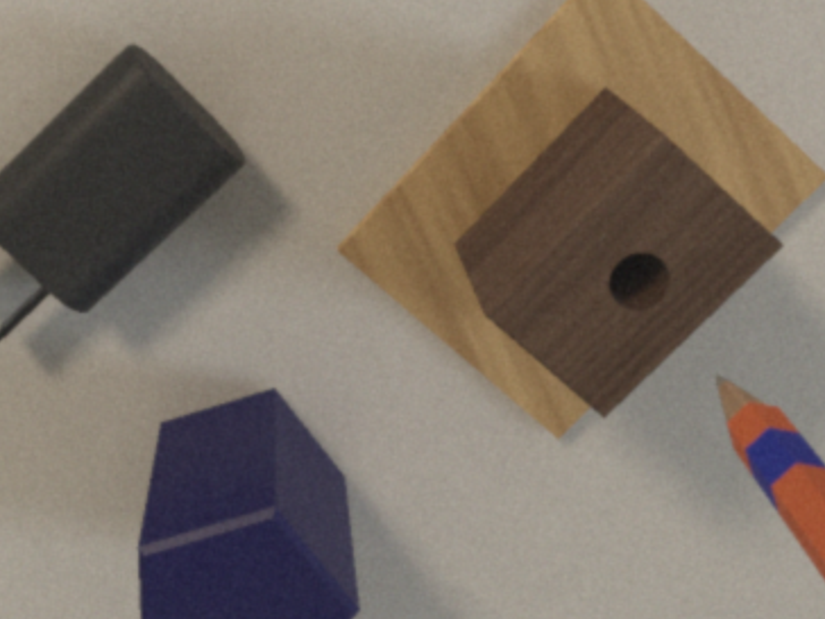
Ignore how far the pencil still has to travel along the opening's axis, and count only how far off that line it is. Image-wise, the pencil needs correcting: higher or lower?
Higher
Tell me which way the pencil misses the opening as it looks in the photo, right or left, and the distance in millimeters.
Right, 3 millimeters
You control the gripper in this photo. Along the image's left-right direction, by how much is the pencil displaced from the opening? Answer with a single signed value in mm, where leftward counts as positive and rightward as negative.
-3 mm
